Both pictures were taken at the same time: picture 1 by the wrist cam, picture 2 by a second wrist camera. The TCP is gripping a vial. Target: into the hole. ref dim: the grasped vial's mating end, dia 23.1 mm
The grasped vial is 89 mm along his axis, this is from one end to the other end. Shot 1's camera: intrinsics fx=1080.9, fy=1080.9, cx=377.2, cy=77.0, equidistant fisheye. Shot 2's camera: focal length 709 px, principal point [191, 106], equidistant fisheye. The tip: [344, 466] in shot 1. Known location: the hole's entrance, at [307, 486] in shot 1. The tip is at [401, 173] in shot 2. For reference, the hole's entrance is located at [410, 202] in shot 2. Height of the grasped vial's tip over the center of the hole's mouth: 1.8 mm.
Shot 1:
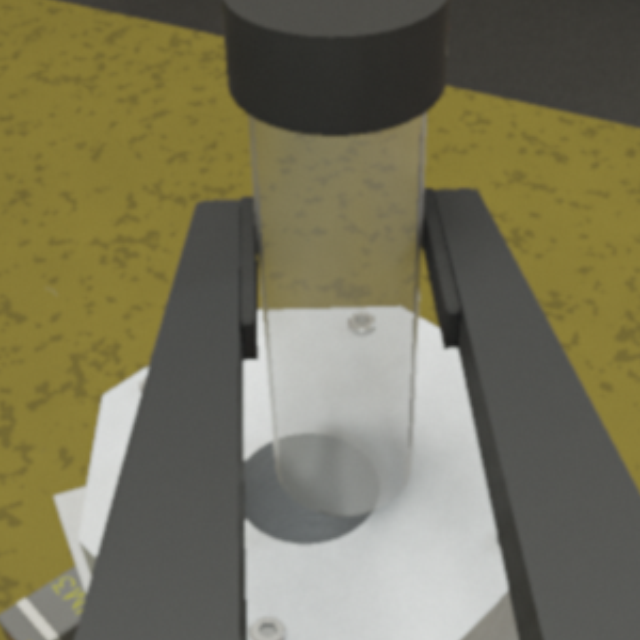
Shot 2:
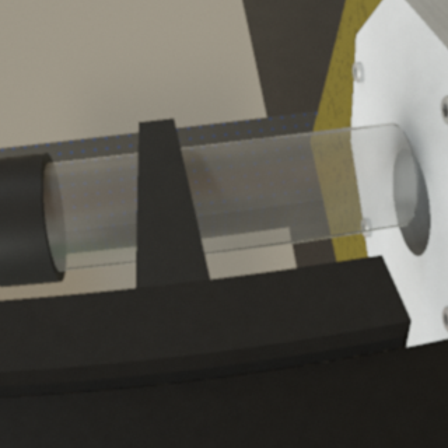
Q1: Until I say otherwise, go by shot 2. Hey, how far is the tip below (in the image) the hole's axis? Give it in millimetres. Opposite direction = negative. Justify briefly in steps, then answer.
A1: Tip at [401, 173], hole at [410, 202]
Gap along the axis ≈ 1.8 mm
Pushed straight in, it lands at [409, 172]
Its miss has a component of 29.9 px toward the top of the picture
Scale that way ≈ 4.48 px/mm
Offset = 29.9 / 4.48 = 6.7 mm
So: -6.7
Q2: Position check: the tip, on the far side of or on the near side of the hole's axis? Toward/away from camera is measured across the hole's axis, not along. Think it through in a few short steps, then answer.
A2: Shot 2: tip at [401, 173], hole at [410, 202]
Shot 1: tip at [344, 466], hole at [307, 486]
Let g be the gap along the axis, d the offset away from shot 2's camera, and s the offset downward in shot 2
s ≈ -6.7 mm
In shot 2 it looks 1.0 mm out along the axis: 0.94 g + 0.33 d + 0.01 s = 1.0
In shot 1 it looks 6.5 mm across the axis (right is positive): -0.63 d - 0.78 s = 6.5
Solving: g = 1.8 mm, d = -2.0 mm
So: Near side
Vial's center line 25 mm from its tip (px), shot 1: [341, 364]
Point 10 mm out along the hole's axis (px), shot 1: [304, 449]
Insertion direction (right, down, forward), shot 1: [-0.01, 0.87, 0.50]
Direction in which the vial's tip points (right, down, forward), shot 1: [-0.01, 0.87, 0.50]
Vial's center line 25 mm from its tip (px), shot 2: [292, 189]
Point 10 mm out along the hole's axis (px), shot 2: [368, 209]
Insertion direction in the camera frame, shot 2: [0.99, -0.12, 0.05]
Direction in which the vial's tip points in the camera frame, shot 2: [0.99, -0.12, 0.05]
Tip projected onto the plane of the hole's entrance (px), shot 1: [344, 472]
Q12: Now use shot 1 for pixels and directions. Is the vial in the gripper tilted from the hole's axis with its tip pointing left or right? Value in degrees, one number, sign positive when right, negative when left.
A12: 0
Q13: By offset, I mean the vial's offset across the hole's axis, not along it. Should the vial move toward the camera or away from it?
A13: toward
